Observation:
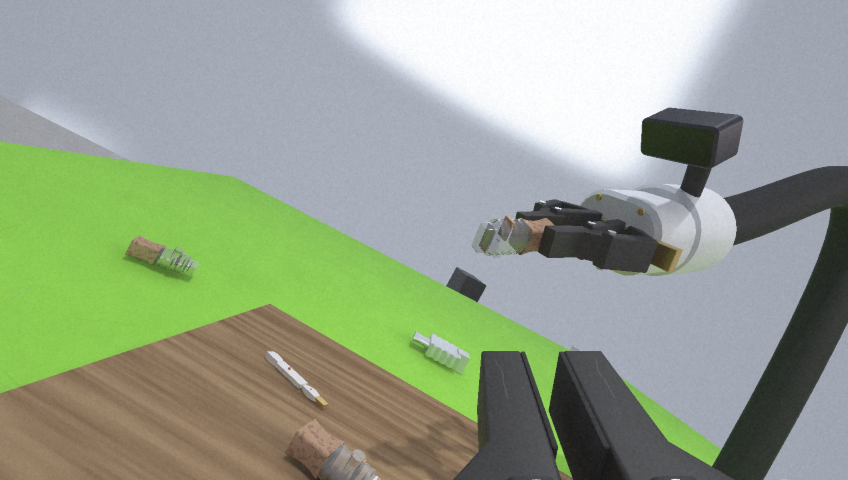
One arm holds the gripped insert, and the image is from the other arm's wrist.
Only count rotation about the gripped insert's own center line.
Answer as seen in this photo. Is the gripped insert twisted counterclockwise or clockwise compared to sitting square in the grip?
clockwise
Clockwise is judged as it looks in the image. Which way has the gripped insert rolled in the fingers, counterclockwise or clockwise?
clockwise
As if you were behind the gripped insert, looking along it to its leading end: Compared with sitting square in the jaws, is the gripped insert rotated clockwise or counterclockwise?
counterclockwise
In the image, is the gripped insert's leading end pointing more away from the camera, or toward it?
toward
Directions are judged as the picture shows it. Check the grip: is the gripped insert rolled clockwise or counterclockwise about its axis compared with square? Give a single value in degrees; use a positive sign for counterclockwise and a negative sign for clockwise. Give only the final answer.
-15
